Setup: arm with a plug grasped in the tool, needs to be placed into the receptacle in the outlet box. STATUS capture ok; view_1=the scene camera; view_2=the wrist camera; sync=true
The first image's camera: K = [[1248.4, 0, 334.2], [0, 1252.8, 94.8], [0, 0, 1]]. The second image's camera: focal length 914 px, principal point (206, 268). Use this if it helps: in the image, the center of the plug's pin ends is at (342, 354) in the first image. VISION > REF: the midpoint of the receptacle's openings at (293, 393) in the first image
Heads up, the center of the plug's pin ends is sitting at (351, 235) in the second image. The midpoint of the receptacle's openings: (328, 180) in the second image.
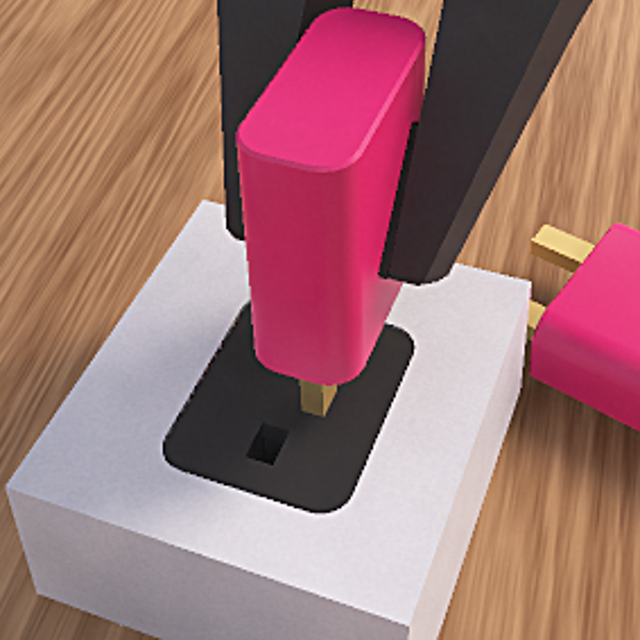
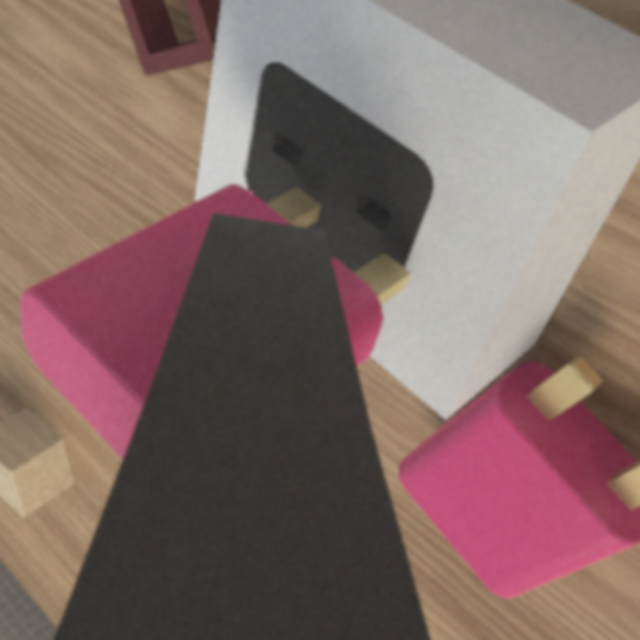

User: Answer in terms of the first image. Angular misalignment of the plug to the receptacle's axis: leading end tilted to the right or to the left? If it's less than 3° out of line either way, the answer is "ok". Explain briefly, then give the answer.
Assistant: Leading end at (342, 354)
50 mm back along its center line: (336, 131)
If it were straight, that would be at (336, 131)
The difference has a component of 0.5 px to the right
At about 6.61 px/mm, that's 0.5 / 6.61 = 0.1 mm
Its back end leans asin(0.1 / 50) = 0° that way
Answer: ok
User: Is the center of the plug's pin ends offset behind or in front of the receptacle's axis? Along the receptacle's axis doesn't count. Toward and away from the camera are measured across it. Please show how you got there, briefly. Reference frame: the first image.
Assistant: The first image: leading end at (342, 354), receptacle at (293, 393)
The second image: leading end at (351, 235), receptacle at (328, 180)
Let g be the gap along the axis, d the offset away from the first image's camera, and s the offset to the right in the first image
s ≈ 8.9 mm
In the first image it looks 6.1 mm out along the axis: 0.64 g + 0.77 d - 0.02 s = 6.1
In the second image it looks 1.2 mm out along the axis: 0.75 g - 0.56 d + 0.34 s = 1.2
Solving: g = 2.3 mm, d = 6.3 mm
Answer: behind
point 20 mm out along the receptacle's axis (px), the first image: (287, 313)
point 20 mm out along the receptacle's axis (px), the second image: (252, 222)
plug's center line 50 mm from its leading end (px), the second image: (142, 363)
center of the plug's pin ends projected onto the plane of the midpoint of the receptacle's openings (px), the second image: (359, 230)
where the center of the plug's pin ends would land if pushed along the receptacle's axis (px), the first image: (343, 362)
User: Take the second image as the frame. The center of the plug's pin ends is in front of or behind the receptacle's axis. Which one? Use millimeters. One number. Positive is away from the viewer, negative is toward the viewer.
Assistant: -0.3
